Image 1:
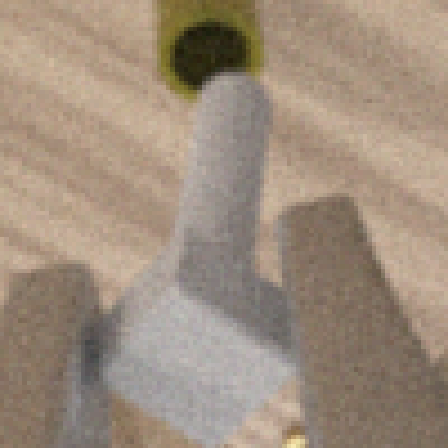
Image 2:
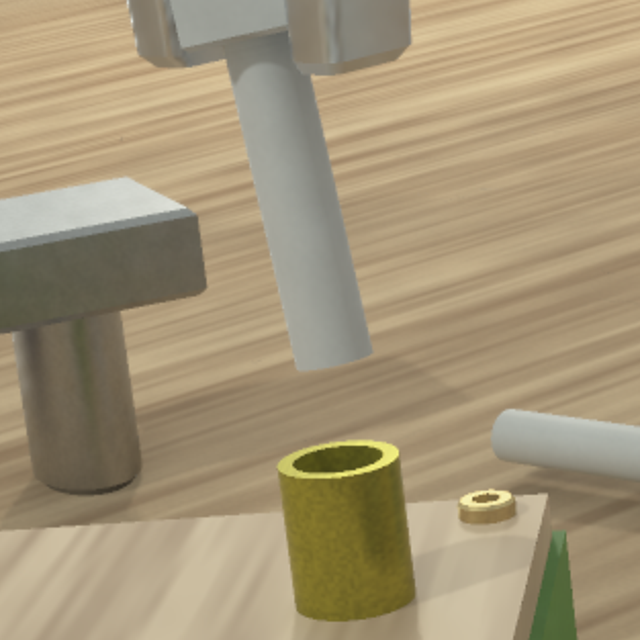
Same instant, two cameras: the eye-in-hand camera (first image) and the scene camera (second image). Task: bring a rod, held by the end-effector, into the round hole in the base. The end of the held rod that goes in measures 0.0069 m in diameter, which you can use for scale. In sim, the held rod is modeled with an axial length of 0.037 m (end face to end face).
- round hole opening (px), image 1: (210, 57)
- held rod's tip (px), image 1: (235, 104)
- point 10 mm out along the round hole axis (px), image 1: (215, 107)
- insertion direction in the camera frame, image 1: [0.00, -0.46, 0.89]
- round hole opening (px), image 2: (338, 459)
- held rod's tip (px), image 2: (334, 360)
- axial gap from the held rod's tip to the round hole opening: 9.5 mm
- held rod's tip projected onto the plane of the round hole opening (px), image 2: (347, 463)
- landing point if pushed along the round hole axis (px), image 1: (229, 57)

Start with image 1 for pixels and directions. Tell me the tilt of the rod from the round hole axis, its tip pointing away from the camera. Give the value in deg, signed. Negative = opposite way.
-2

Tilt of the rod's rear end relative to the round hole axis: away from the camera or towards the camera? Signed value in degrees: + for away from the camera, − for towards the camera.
+2

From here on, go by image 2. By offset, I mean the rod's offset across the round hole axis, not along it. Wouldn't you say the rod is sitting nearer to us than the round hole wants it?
Yes

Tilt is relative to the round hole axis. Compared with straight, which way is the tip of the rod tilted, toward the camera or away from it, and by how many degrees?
Toward the camera, 6°

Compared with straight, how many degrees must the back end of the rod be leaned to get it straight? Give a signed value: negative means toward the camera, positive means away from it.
-6°
